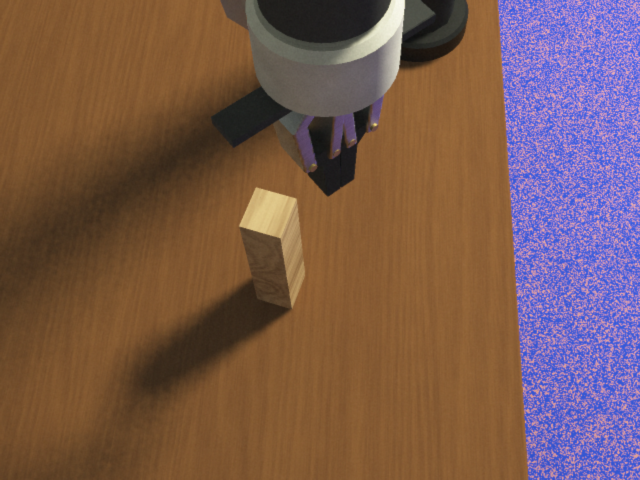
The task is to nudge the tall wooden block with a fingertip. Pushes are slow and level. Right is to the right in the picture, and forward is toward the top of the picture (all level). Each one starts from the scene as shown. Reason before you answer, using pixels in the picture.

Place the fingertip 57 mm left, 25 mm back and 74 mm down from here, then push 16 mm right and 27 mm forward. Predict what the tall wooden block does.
Center of mass: (275, 252)
Path: (244, 273) to (270, 235)
The push is 85 mm up, and the edge of the base is 16 mm past the center of mass.
Tipping takes table friction over about 0.2, and most tables have more.
Answer: It starts to tip over.

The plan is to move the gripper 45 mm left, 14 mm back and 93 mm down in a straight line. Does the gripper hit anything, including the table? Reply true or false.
Path of the gripper's tip: (331, 176) to (265, 270)
Height above the table: 159 mm to 66 mm
After 52 mm, a finger hits the tall wooden block at (288, 218).
Answer: true
